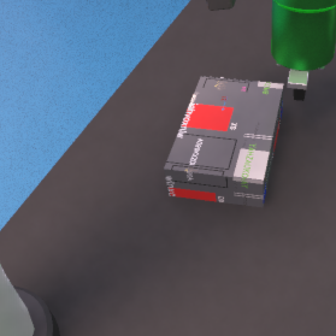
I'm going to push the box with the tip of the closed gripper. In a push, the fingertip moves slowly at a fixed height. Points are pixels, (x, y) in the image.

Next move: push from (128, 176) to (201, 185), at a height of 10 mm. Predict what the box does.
It slides, and turns counterclockwise by about 20° (seen from above).
